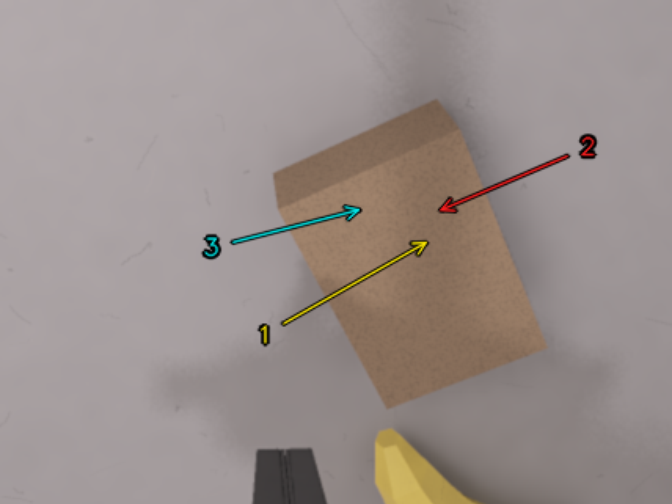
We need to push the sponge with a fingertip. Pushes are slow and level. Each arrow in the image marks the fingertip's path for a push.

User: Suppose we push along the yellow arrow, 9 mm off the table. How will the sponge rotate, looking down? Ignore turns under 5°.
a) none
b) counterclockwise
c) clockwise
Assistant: a
